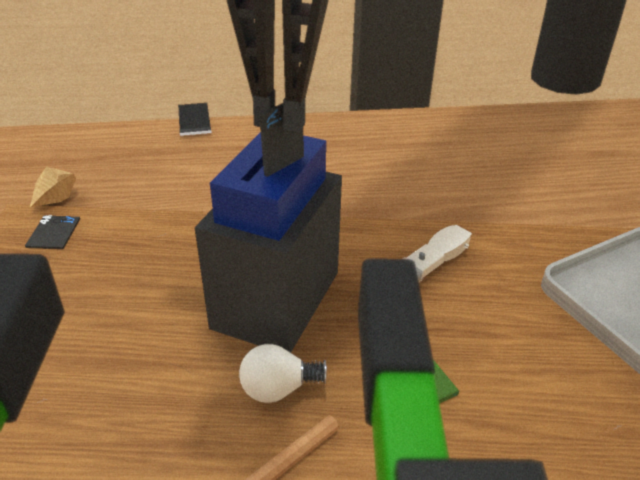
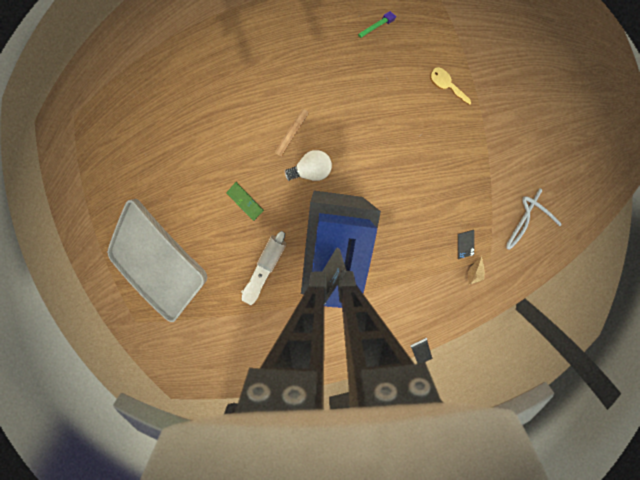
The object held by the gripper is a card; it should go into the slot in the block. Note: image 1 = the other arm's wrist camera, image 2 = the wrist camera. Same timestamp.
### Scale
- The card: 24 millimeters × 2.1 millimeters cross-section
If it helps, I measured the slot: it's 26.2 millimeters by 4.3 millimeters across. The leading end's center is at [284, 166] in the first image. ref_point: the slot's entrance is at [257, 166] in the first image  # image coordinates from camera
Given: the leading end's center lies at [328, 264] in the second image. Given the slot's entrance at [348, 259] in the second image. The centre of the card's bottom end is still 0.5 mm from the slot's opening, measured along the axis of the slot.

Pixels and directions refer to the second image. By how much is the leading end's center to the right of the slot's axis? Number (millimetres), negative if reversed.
-13
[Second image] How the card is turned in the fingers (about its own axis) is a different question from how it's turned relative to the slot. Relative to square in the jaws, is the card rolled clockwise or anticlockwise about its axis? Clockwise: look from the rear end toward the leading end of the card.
Clockwise
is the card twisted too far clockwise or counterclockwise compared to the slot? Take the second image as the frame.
clockwise
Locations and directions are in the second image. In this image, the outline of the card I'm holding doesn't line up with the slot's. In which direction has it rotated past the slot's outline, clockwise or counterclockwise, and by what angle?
Clockwise, 22.0°.
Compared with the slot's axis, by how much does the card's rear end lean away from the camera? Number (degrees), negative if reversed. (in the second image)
-1.2
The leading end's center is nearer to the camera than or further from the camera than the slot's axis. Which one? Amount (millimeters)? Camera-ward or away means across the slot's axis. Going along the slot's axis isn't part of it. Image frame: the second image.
1 mm further
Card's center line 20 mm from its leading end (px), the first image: [282, 128]
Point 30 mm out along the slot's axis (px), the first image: [254, 108]
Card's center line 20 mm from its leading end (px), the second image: [330, 279]
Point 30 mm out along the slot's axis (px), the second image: [355, 283]
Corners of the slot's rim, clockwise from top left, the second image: [348, 238], [356, 238], [348, 278], [341, 277]
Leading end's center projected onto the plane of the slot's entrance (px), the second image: [328, 264]
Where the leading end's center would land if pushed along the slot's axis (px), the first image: [284, 167]
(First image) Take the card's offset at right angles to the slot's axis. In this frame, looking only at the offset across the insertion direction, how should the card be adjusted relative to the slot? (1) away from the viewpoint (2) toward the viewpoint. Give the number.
1
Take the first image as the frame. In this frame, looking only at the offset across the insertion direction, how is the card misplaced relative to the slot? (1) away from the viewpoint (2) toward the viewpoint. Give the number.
2
